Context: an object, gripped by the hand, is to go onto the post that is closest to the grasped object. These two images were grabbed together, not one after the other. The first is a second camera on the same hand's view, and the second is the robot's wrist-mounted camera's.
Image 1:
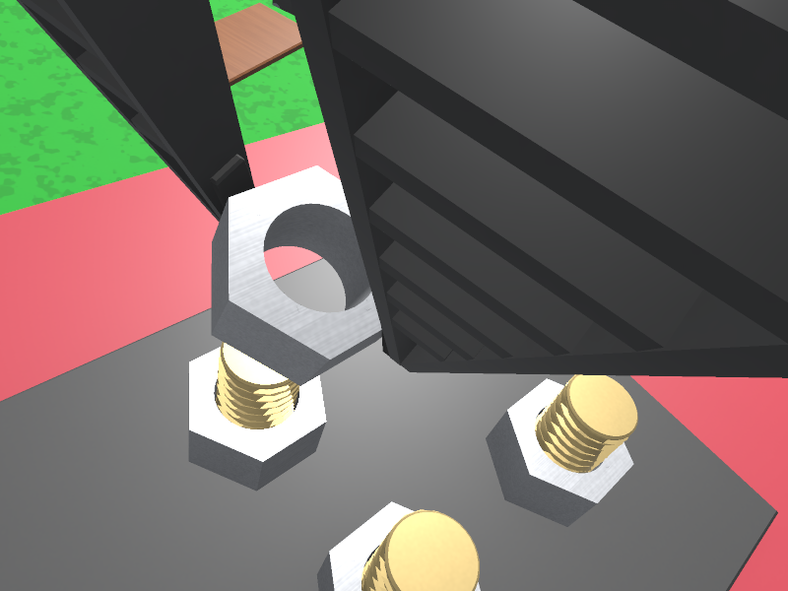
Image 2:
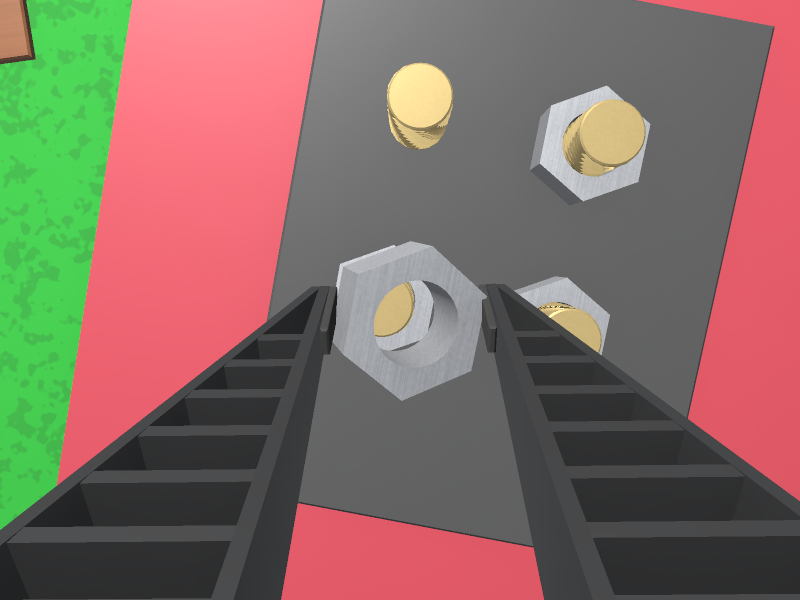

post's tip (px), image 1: x=264, y=350
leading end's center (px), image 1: x=295, y=293
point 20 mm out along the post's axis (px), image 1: x=277, y=277
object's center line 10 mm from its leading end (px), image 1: x=315, y=267
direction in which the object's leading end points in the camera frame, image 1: [-0.41, 0.38, 0.83]
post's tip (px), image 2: x=381, y=305
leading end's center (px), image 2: x=396, y=311
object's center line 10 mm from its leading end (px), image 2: x=411, y=320
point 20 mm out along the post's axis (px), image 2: x=377, y=312
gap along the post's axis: 19.6 mm
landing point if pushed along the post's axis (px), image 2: x=397, y=304
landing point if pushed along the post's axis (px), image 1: x=280, y=363
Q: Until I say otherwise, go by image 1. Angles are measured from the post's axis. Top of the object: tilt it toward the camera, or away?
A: Away
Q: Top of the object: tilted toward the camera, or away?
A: Toward
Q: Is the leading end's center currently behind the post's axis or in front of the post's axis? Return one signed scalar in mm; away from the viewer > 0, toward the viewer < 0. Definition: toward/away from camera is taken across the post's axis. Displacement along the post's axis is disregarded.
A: -2.3
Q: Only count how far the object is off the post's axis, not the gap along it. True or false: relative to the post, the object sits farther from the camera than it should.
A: False
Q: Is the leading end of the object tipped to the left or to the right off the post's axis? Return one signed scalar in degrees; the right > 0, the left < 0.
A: -11
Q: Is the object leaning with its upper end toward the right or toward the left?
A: Its upper end is leaning toward the right.
